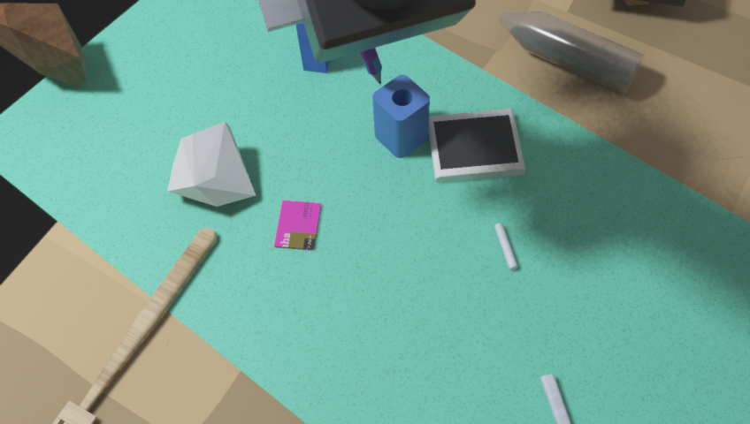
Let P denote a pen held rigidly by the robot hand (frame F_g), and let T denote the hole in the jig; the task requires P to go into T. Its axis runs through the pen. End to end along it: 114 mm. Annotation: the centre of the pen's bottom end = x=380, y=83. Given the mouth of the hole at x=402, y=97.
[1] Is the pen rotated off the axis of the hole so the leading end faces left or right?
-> right
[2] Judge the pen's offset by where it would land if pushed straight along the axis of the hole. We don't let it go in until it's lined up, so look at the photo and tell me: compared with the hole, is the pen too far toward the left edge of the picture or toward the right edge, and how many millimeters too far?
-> Toward the left edge, 13.0 mm
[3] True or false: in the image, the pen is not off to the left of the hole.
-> False
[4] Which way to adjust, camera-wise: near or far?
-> Near.
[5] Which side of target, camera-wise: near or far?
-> Far.
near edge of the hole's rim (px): x=402, y=106
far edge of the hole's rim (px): x=402, y=89
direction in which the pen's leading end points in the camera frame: [0.22, 0.42, 0.88]
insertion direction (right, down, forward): [0.04, 0.48, 0.87]
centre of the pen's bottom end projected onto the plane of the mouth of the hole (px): x=380, y=85
